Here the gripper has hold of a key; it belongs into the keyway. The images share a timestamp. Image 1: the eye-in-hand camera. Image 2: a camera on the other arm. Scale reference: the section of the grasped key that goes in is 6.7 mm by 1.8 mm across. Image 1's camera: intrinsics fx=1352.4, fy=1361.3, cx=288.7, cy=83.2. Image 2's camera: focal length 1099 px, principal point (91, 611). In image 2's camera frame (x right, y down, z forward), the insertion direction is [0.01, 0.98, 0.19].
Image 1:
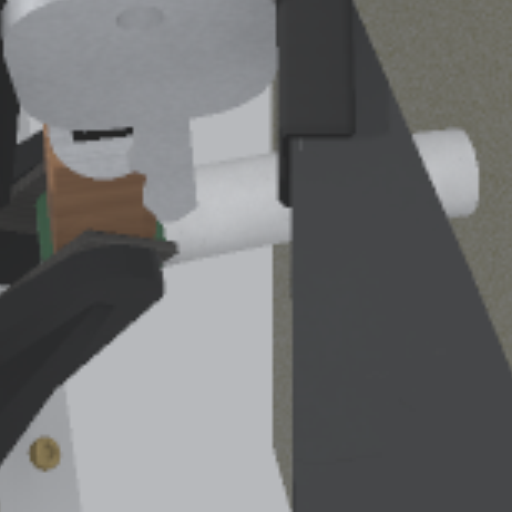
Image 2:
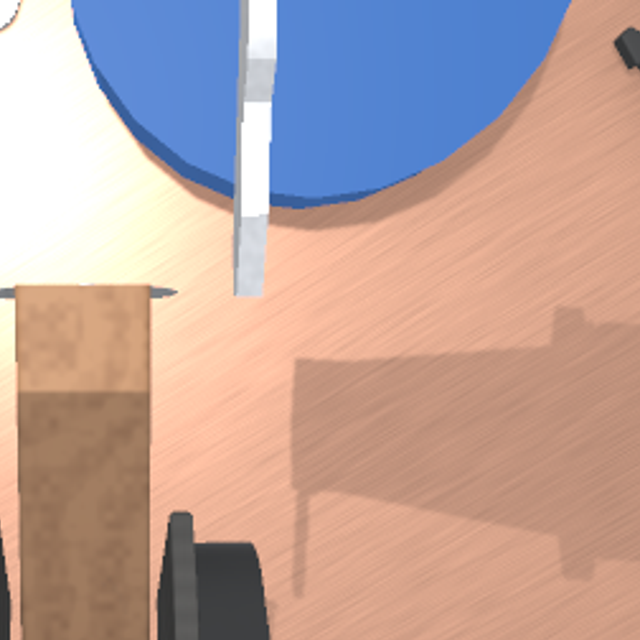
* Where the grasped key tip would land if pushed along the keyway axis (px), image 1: (167, 216)
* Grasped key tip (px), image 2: (248, 296)
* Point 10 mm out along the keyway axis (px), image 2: (80, 132)
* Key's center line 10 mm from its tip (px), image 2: (253, 143)
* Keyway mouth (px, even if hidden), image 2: (82, 294)
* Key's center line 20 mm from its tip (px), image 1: (156, 133)
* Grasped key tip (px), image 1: (168, 215)
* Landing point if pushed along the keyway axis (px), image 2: (248, 300)
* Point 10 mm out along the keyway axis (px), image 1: (105, 85)

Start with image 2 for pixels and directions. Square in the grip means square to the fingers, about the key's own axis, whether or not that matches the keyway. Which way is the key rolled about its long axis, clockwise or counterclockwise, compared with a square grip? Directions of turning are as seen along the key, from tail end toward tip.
Counterclockwise

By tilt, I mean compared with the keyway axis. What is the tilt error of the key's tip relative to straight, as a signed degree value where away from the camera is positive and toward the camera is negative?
+7°

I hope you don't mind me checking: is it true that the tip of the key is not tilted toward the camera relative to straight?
Yes
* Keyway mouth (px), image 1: (103, 129)
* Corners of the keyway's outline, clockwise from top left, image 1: (70, 124), (133, 116), (137, 135), (73, 143)

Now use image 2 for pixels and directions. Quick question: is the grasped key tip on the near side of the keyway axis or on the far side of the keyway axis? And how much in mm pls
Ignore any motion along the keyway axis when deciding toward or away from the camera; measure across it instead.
6 mm to the far side

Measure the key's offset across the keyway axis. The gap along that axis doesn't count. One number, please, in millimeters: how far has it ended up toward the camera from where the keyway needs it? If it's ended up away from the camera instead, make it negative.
-6 mm
